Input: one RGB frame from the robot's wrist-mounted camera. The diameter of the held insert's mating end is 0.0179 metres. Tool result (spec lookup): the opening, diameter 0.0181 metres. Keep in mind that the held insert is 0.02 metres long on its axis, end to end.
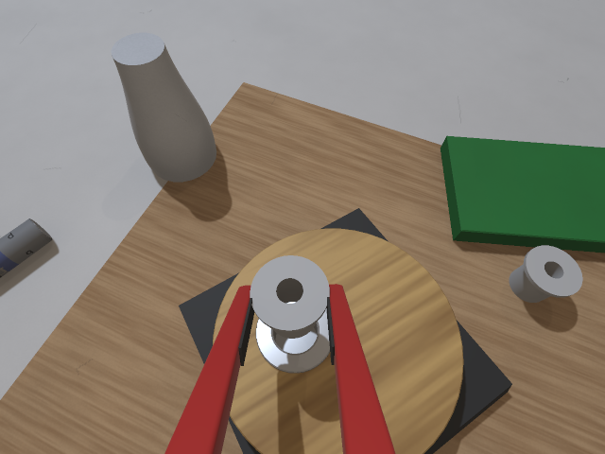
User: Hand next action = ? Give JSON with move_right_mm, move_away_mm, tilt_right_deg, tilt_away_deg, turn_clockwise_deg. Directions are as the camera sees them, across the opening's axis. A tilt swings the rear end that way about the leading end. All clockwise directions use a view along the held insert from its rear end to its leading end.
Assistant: {"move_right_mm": 0.0, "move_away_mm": 0.1, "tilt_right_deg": 0, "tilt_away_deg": 0, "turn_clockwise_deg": 0}
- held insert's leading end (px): (292, 312)
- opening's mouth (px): (295, 329)
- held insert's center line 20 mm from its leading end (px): (289, 291)
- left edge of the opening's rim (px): (272, 333)
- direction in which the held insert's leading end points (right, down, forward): [0.02, 0.54, 0.84]
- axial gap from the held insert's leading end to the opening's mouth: 0.0208 m
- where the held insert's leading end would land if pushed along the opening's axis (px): (295, 330)
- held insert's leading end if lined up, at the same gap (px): (292, 312)
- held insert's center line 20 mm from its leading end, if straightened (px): (289, 291)
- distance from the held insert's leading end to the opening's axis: 0.0001 m
